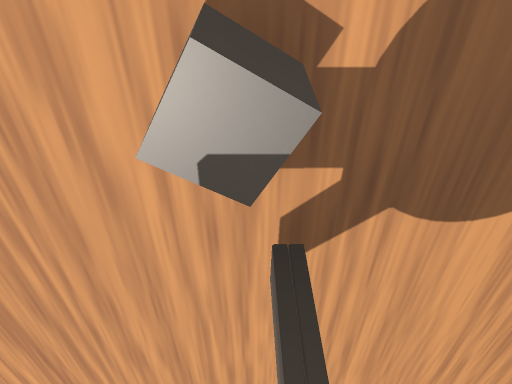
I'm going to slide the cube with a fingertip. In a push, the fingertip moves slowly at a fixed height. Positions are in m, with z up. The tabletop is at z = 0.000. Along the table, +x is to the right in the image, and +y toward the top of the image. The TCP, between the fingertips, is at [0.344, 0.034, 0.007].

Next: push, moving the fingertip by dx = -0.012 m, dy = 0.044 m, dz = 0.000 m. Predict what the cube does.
It slides along with almost no turn.
